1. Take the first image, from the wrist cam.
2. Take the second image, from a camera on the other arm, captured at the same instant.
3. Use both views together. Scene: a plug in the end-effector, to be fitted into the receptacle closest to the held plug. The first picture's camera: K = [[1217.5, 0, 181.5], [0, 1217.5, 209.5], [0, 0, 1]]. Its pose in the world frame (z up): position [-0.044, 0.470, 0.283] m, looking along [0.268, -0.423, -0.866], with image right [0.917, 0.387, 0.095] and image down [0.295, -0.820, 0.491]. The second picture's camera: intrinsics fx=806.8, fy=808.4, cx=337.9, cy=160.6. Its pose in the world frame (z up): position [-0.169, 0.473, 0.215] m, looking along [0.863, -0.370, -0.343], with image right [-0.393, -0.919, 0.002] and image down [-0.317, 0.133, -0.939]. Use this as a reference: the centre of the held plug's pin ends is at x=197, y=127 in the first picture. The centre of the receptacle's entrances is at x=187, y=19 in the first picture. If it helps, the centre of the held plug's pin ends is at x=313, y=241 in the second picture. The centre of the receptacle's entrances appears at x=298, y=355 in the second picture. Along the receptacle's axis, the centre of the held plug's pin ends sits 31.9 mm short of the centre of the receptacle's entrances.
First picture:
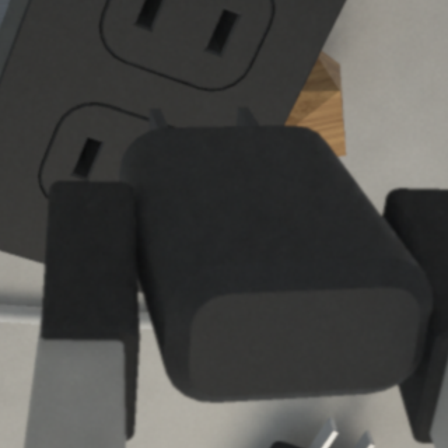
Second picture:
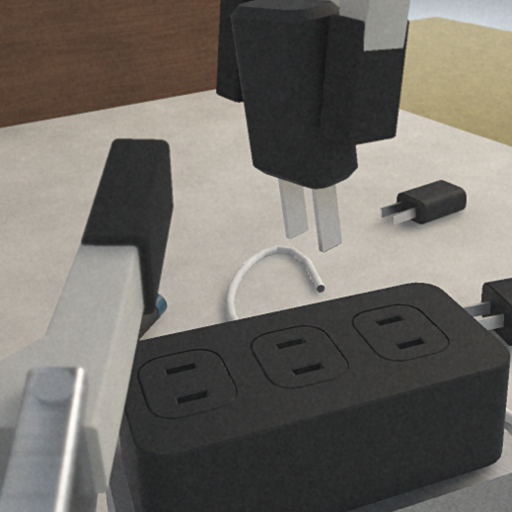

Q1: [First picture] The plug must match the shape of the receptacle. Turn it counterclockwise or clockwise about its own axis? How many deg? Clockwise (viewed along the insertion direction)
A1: 20 degrees clockwise
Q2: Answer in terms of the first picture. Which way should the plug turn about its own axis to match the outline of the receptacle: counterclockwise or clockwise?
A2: clockwise
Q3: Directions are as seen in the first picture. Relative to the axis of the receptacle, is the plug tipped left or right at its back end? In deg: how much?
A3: 5 degrees right
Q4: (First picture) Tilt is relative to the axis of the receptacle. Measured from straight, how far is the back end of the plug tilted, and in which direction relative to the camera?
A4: 3°, toward the camera
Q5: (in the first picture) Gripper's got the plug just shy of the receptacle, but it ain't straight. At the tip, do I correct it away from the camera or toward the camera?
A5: Toward
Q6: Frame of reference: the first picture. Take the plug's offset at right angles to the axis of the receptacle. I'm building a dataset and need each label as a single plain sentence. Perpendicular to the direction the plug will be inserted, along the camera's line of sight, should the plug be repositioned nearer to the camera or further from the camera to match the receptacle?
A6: It should be repositioned nearer to the camera.
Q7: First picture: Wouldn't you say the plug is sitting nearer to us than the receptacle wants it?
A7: No
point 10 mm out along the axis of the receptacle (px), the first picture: x=193, y=41
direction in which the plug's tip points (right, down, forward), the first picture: [-0.17, -0.42, 0.89]
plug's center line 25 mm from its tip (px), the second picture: x=302, y=147
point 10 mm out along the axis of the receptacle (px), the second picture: x=297, y=321
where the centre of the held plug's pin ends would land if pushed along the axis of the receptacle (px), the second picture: x=314, y=350
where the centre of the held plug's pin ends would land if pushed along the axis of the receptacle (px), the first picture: x=177, y=44
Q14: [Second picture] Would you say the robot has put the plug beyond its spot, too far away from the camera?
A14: Yes
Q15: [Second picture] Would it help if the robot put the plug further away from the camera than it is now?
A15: No
